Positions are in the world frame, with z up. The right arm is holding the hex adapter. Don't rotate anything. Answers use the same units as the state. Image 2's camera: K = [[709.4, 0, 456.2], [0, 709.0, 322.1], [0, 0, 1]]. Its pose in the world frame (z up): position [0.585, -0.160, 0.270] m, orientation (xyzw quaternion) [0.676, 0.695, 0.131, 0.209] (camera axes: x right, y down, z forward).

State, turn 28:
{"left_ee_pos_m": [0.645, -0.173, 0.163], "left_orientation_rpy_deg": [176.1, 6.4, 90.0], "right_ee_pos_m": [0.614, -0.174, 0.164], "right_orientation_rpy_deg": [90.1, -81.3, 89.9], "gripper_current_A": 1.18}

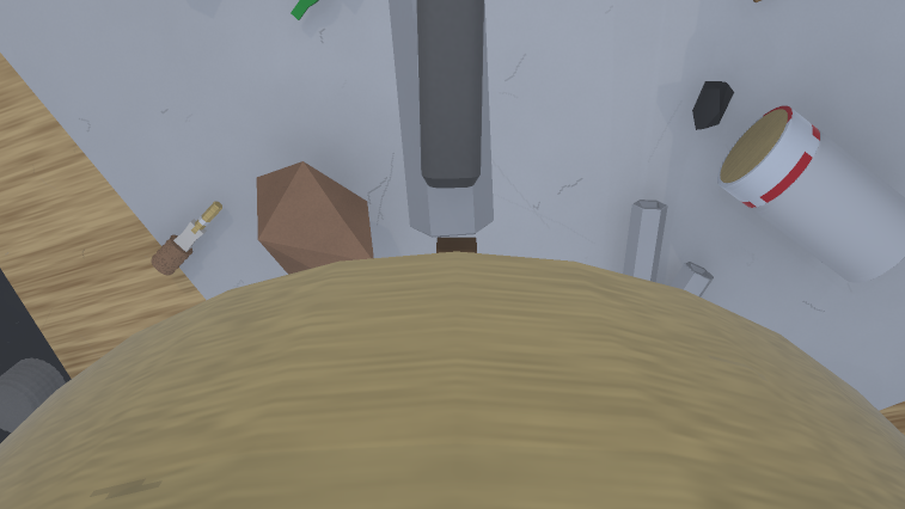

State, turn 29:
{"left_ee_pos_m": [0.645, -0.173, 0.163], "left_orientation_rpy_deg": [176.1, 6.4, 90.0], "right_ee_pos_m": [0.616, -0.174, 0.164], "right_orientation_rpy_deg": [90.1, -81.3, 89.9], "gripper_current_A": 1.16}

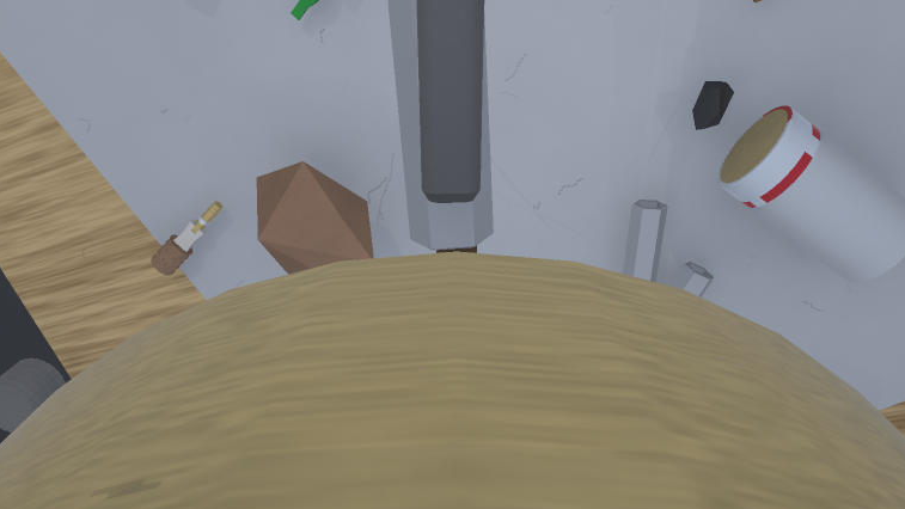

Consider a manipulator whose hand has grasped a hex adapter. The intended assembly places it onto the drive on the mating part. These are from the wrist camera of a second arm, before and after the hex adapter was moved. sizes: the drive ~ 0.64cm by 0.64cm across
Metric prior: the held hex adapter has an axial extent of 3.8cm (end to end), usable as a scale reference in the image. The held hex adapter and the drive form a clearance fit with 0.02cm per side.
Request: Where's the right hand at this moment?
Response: [0.616, -0.174, 0.164]
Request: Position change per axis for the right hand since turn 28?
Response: [0.002, 0.000, 0.000]
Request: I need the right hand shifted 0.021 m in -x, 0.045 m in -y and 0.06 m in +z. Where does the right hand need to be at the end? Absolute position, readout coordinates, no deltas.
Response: [0.595, -0.219, 0.224]
